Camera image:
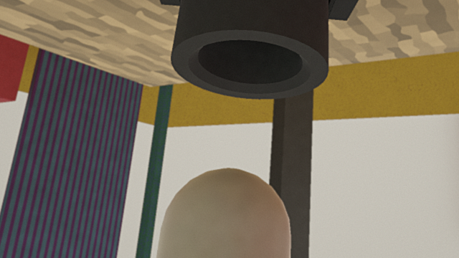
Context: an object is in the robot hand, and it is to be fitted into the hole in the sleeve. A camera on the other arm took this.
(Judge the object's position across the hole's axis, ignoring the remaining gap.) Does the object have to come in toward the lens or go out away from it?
out
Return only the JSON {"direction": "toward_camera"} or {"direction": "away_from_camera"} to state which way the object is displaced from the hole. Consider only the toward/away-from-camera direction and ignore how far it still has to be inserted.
{"direction": "toward_camera"}
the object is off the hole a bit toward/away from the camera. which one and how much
toward, 5.3 mm
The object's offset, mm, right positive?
-1.8 mm
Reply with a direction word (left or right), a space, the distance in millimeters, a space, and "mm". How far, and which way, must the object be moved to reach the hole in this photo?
right 1.8 mm
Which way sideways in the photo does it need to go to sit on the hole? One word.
right
